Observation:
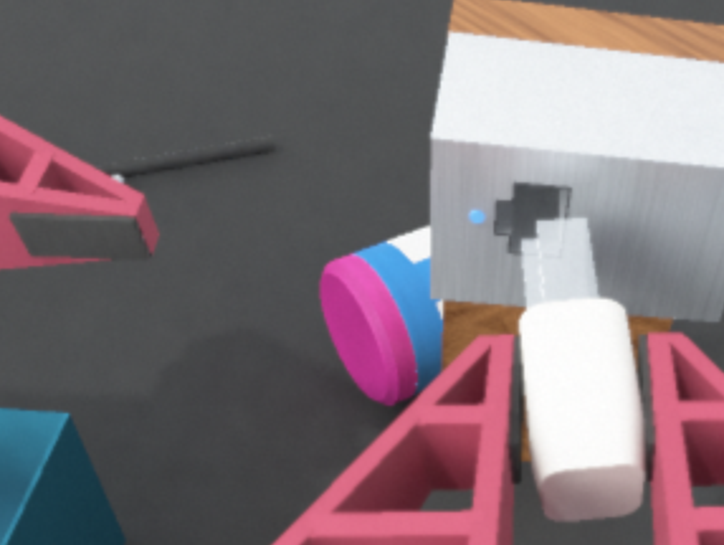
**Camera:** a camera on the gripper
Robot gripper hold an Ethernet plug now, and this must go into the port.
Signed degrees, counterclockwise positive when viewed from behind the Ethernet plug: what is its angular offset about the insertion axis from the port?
+7.6

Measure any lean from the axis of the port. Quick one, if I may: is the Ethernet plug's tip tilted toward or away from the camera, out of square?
Toward

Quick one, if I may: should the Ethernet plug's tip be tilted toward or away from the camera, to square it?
Away

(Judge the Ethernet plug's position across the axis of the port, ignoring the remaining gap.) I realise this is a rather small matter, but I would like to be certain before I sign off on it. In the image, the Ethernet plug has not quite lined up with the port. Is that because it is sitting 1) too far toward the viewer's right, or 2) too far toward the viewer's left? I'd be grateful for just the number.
1

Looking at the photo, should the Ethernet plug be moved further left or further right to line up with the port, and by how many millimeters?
Further left, 3.4 mm
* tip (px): [562, 248]
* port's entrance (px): [538, 221]
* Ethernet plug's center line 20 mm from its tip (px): [577, 366]
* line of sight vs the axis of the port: 39.5°
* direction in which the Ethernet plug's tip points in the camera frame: [-0.11, -0.79, 0.61]
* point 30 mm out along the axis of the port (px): [533, 383]
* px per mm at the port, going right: 7.1
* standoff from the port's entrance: 5.7 mm
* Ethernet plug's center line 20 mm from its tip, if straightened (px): [561, 357]
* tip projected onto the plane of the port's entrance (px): [562, 221]
